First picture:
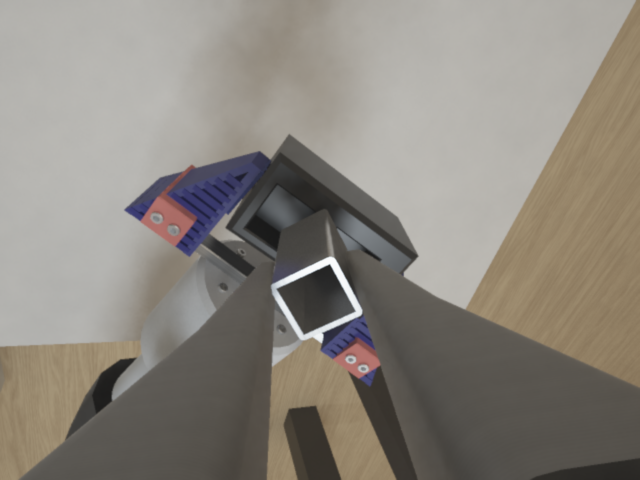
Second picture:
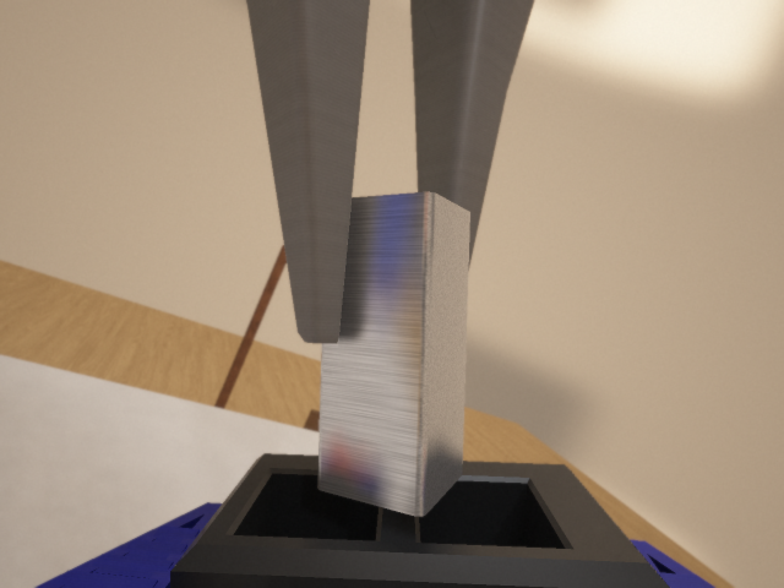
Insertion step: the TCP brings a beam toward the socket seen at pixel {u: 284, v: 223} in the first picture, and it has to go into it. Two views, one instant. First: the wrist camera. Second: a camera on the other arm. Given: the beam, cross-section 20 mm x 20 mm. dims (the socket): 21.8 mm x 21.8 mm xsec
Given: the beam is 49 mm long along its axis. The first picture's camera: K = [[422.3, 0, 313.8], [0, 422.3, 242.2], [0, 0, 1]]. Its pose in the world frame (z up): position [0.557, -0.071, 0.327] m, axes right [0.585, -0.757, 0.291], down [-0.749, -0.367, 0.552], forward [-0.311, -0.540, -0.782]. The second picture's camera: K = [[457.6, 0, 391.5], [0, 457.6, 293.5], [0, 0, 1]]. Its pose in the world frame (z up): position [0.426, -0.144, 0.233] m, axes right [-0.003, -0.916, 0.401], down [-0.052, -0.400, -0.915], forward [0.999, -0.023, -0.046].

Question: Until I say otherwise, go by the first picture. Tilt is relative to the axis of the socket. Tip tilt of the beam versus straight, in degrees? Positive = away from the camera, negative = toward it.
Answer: +2.2°
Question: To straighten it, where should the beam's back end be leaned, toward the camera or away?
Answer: It should be leaned away from the camera.
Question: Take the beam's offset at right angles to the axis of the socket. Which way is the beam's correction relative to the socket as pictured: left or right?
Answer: Left
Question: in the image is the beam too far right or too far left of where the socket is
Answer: too far right
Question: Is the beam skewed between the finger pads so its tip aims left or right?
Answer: right
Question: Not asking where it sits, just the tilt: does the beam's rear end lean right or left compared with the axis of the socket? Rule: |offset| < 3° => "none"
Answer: none
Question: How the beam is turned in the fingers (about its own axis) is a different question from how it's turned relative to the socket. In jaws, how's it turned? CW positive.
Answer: -19.9°
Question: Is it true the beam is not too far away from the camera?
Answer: No
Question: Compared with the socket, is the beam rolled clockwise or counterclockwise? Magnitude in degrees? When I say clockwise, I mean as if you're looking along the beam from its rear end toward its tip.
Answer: 25.8° clockwise
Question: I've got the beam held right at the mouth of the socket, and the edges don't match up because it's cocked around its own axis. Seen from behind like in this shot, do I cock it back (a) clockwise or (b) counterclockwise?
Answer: b
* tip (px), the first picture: [314, 241]
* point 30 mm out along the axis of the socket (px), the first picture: [276, 254]
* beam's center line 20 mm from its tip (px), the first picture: [315, 261]
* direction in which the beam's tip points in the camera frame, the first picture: [-0.01, -0.34, 0.94]
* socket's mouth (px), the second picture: [316, 499]
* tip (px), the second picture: [393, 480]
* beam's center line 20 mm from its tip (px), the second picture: [396, 368]
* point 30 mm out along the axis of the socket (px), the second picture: [320, 328]
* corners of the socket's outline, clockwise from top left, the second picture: [272, 469], [381, 473], [375, 538], [231, 532]
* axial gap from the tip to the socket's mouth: 2.9 mm
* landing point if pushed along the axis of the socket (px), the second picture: [392, 495]
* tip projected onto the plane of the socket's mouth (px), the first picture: [314, 238]
